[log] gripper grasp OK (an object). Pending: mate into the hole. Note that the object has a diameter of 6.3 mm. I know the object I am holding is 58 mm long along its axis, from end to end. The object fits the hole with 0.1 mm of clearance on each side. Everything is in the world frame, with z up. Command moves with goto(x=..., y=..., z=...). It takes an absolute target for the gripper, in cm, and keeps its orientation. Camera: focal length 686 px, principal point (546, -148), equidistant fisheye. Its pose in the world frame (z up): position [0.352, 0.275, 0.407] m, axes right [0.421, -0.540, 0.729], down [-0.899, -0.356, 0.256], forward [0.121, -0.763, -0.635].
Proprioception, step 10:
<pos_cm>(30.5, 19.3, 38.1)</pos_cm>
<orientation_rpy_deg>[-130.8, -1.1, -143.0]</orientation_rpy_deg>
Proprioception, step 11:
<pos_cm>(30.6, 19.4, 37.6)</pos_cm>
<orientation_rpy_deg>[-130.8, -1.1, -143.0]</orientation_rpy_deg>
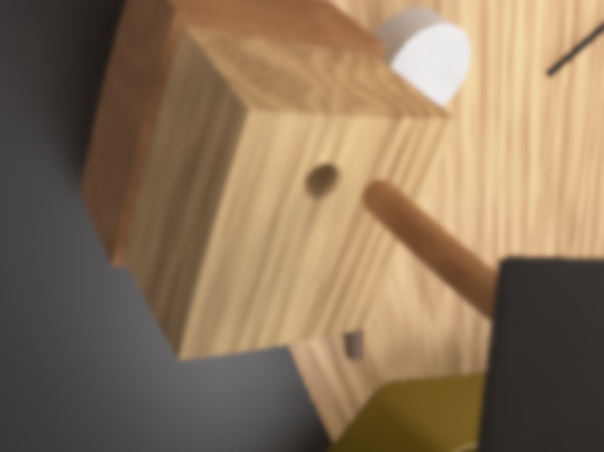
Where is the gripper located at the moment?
(30.6, 19.4, 37.6)

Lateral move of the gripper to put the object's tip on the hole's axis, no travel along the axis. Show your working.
Now at (30.6, 19.4, 37.6)
Move by (-0.3, 0.4, 0.0)
x: 30.6 - 0.3 = 30.3
y: 19.4 + 0.4 = 19.8
z: 37.6 + 0.0 = 37.6
Final answer: goto(x=30.3, y=19.8, z=37.6)
